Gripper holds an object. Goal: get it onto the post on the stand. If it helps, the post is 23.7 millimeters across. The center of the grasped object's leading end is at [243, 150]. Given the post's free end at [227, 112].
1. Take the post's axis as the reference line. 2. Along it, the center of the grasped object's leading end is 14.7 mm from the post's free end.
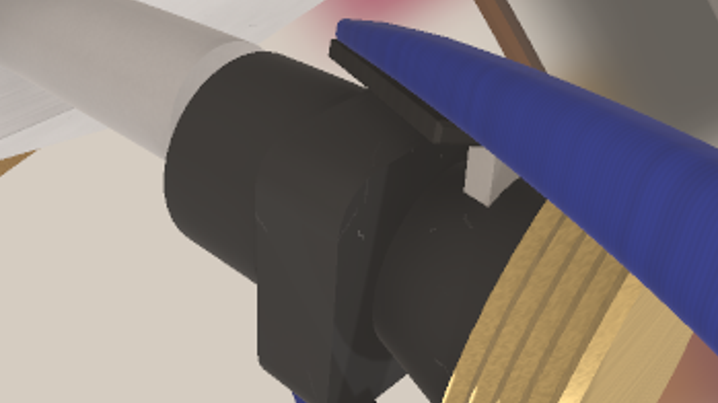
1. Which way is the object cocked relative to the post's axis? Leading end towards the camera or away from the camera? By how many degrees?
1 degree towards
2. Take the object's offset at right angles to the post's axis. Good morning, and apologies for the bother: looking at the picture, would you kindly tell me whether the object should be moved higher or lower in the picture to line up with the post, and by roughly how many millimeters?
Higher, by 4.1 mm
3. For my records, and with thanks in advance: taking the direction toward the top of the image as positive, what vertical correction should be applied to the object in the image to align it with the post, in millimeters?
+4.1 mm
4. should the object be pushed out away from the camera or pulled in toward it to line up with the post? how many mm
pushed out away from the camera, 9.3 mm
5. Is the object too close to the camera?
Yes.
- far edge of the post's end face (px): [269, 134]
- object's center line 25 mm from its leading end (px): [379, 223]
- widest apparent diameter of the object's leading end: 206 px
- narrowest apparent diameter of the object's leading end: 133 px
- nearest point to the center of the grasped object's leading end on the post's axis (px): [292, 144]
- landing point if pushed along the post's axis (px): [179, 117]
